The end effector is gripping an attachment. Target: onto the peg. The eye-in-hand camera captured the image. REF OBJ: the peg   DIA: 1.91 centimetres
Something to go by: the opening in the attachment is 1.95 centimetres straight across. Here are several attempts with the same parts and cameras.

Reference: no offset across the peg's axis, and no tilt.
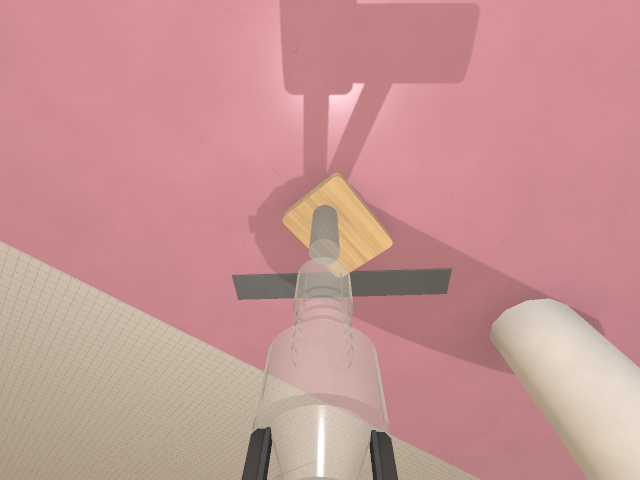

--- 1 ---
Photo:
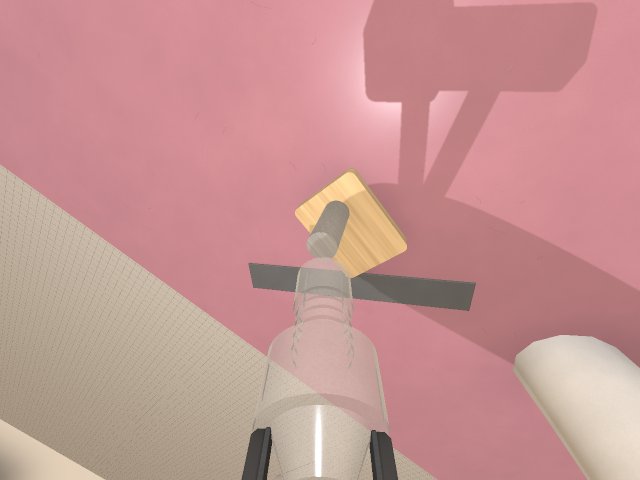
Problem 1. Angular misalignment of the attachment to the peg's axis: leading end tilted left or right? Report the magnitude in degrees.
left, 11°

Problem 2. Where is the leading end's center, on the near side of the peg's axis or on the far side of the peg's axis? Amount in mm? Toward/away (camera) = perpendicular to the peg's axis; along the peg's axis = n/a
far side, 3.3 mm

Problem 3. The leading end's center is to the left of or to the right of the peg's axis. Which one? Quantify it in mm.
right, 7.8 mm

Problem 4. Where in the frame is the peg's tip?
(321, 246)

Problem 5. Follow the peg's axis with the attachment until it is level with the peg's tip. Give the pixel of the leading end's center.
(332, 255)

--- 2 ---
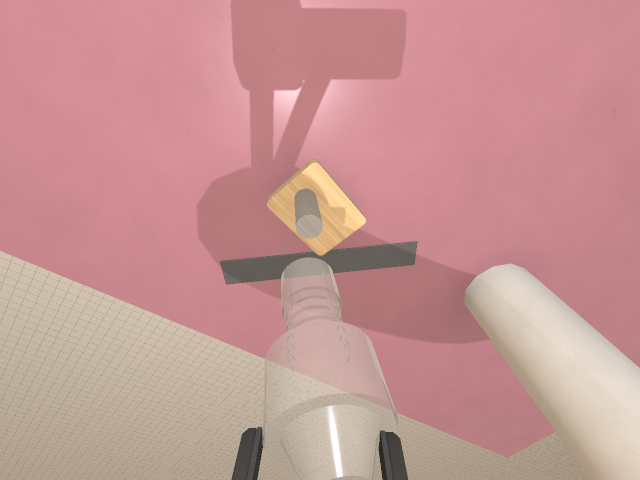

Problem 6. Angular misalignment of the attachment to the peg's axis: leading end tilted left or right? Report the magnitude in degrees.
left, 2°

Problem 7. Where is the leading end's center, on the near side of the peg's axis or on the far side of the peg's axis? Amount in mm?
far side, 0.5 mm

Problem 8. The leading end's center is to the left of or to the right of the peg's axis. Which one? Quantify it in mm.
left, 5.0 mm

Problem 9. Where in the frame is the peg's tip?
(309, 226)

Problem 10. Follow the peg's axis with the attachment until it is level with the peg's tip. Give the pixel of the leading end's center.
(302, 228)

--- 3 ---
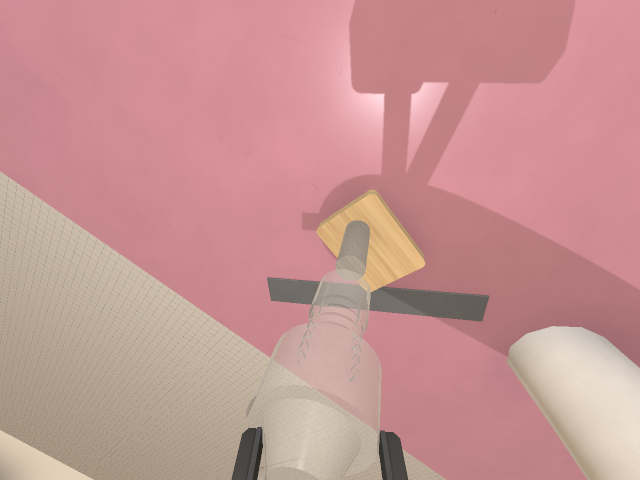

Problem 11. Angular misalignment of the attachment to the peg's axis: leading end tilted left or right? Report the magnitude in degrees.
right, 1°

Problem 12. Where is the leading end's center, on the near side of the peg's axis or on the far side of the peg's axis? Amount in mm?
near side, 3.9 mm

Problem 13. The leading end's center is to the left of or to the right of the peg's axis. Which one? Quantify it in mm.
left, 0.7 mm

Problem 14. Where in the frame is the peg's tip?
(350, 268)

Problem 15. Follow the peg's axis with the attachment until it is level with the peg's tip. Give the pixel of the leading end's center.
(350, 263)
